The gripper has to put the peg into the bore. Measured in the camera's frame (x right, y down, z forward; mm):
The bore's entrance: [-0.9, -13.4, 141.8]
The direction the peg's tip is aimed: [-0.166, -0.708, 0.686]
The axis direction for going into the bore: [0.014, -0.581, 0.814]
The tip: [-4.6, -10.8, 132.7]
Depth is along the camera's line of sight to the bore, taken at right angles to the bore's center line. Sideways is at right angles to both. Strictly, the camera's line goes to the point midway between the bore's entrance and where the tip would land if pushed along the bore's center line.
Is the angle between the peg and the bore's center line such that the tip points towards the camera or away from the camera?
towards

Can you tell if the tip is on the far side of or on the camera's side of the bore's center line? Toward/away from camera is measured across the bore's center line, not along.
camera's side

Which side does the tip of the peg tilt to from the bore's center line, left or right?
left

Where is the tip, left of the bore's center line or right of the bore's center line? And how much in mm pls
left, 3.8 mm
